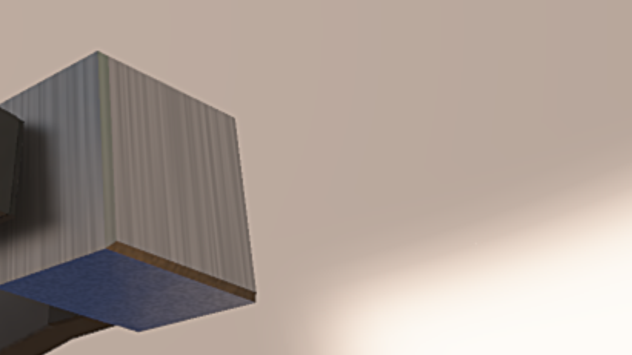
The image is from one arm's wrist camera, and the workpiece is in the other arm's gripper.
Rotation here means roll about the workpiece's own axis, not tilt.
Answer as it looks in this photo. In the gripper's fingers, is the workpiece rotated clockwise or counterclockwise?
Counterclockwise
